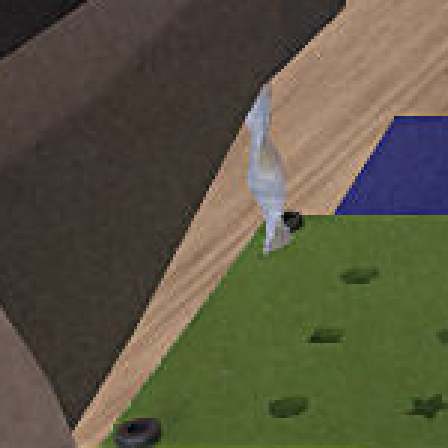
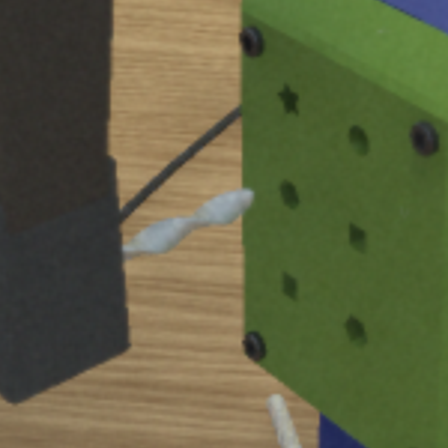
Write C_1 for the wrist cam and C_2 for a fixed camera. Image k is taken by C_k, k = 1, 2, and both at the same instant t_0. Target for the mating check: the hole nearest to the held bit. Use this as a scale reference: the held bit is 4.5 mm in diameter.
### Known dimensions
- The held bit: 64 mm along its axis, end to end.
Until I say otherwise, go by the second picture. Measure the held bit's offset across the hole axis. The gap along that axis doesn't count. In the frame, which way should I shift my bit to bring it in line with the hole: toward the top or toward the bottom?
top
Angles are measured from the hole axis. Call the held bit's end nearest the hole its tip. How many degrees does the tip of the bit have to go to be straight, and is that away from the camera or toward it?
3°, toward the camera
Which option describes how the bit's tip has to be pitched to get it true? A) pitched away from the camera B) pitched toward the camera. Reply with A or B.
B
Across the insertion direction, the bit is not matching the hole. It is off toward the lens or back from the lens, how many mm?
Back from the lens, 1.2 mm.
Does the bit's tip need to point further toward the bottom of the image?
Yes
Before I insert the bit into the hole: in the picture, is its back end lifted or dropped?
Dropped
